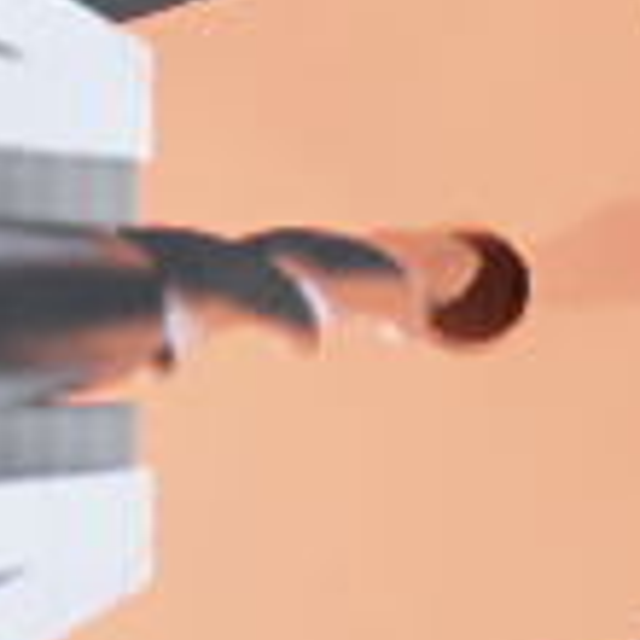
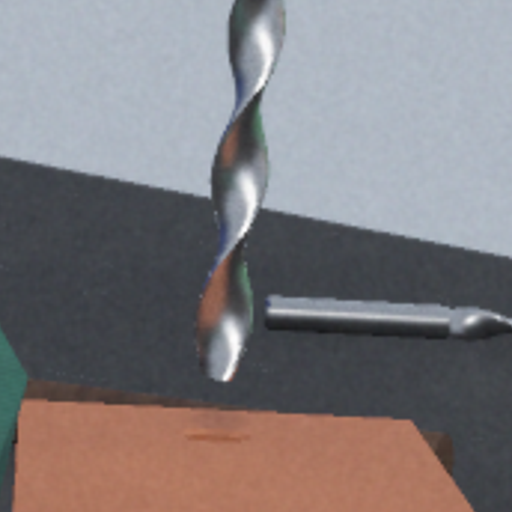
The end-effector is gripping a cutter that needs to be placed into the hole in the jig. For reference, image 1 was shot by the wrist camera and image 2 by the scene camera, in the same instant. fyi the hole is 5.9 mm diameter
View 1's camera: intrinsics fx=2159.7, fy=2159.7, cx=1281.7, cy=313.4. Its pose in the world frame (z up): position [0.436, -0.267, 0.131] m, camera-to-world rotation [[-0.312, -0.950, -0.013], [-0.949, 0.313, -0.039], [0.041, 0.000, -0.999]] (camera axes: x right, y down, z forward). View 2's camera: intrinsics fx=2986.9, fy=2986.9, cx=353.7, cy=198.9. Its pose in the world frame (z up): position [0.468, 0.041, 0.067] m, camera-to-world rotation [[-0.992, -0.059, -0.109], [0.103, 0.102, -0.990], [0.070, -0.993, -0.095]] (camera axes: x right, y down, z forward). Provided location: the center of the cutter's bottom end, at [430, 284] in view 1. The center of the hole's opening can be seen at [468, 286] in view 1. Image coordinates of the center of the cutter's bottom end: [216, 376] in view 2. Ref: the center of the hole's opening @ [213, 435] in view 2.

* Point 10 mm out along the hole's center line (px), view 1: [396, 283]
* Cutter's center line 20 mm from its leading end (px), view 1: [278, 294]
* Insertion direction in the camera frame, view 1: [-0.04, 0.00, 1.00]
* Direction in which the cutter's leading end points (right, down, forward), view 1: [-0.09, -0.04, 1.00]
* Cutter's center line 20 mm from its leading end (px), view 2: [241, 162]
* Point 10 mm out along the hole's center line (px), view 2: [220, 328]
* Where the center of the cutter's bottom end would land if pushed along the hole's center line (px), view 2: [213, 435]
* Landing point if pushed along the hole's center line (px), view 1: [468, 285]
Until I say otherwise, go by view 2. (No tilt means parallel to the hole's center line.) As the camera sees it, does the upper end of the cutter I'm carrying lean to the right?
Yes
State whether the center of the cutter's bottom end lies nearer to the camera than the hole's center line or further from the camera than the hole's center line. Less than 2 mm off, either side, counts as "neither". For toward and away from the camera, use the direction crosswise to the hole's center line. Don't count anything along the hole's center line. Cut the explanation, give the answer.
neither
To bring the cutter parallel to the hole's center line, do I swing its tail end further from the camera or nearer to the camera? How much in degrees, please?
2 deg nearer
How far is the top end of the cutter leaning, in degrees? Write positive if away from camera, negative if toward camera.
+2°
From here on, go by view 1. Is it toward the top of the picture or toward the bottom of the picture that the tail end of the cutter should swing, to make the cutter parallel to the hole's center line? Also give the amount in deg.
2 deg up
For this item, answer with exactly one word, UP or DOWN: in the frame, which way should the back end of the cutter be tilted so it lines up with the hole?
UP
